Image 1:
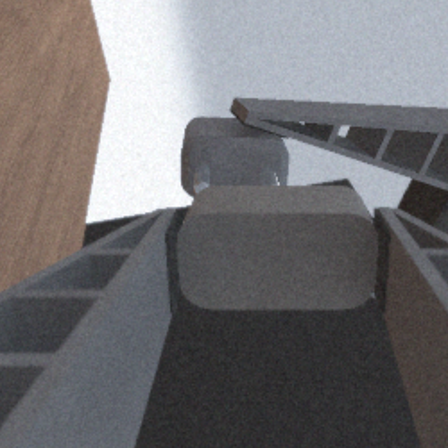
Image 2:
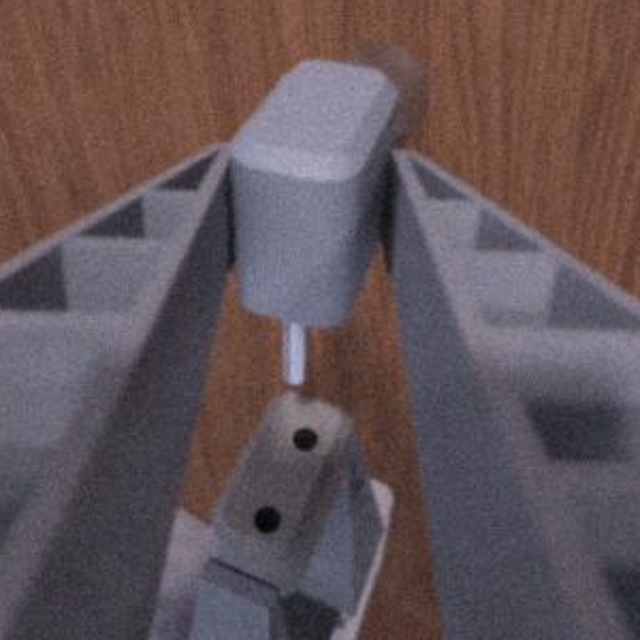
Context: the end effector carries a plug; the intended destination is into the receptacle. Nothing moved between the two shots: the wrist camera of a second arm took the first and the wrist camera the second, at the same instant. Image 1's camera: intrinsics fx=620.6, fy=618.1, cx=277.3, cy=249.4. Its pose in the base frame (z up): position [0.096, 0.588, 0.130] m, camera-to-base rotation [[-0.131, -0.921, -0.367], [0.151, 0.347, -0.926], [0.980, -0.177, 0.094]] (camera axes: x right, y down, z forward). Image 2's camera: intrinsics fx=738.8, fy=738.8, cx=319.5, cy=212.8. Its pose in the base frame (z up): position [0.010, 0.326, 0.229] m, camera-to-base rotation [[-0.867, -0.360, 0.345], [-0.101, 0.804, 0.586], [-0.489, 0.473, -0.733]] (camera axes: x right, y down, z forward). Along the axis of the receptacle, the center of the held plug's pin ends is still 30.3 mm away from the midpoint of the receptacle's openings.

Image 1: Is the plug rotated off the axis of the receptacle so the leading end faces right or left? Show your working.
Leading end at [237, 191]
50 mm back along its center line: [231, 145]
If it were straight, that would be at [246, 150]
The difference has a component of 14.6 px left
At about 2.95 px/mm, that's 14.6 / 2.95 = 4.9 mm
Its rear end leans asin(4.9 / 50) = 6° that way, so its leading end points right
Answer: right
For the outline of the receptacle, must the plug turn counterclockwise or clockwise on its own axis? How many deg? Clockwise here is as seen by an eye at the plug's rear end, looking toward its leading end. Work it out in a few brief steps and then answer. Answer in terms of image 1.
Across its leading end, its midline runs from [193, 189] to [280, 193]
Matched to the receptacle, that would run from [193, 192] to [280, 190]
So it's rolled about 4° counterclockwise
Answer: 4° clockwise
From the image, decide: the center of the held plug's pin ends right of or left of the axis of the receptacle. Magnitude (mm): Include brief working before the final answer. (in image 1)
Leading end at [237, 191], receptacle at [290, 233]
Gap along the axis ≈ 30.3 mm
Pushed straight in, it lands at [229, 229]
Its miss has a component of 61.0 px left
Scale that way ≈ 4.54 px/mm
Offset = 61.0 / 4.54 = 13.4 mm
Answer: 13.4 mm left
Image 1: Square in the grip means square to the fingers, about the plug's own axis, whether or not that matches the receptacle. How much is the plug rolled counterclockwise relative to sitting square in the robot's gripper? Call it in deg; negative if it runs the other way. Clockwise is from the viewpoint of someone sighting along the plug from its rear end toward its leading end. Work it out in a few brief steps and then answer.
Across its leading end, its midline runs from [193, 189] to [280, 193]
Square in the fingers, that would run from [195, 177] to [277, 205]
So it's rolled about 17° clockwise
Answer: -17
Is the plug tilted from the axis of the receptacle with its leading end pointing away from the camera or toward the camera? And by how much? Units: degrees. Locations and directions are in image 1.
1° away
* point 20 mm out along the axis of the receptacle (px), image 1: [288, 205]
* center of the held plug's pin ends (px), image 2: [311, 339]
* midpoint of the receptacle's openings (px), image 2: [287, 477]
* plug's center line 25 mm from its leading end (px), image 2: [315, 239]
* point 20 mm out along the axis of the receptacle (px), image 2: [286, 427]
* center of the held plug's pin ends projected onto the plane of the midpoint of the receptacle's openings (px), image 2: [308, 422]
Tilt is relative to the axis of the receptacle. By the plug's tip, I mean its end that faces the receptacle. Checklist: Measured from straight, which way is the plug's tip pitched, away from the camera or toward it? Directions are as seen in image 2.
The tip is pitched 6° toward the camera.
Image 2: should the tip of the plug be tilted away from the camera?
yes
